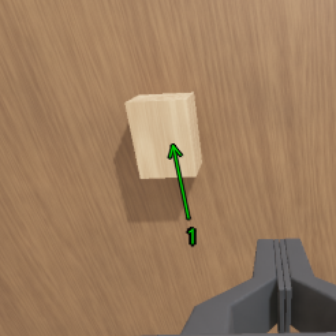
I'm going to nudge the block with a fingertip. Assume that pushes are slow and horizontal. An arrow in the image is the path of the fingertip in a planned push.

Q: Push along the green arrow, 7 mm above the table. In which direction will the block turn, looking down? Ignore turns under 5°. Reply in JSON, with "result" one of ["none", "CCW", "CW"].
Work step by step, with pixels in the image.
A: The push goes from [188, 218] to [173, 145].
In the image, it goes mostly up.
The center of mass is at [167, 135].
The push's line passes through the center of mass.
Pushing up, through the center of mass, slides it with almost no turn.
Answer: {"result": "none"}
